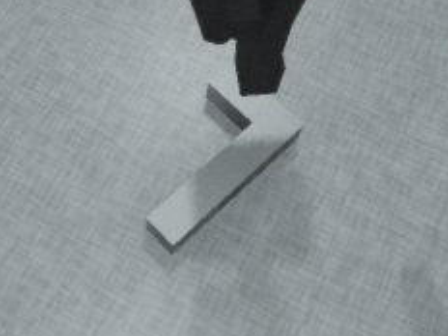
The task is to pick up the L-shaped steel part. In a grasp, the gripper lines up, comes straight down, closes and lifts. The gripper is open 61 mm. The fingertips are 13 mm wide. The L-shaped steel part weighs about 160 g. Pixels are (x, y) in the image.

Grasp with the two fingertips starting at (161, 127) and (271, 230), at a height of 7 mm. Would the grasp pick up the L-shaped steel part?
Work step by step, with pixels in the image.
Way in: clear.
The fingers overlap it by 7 mm from their tips.
Width at the pads: 15 mm
Once gripped, the pads press on it head-on.
Weight: about 160 g
Center of mass: (229, 155), 13 mm horizontally from the middle of where it's gripped
The pads can hold that.
Answer: Yes.
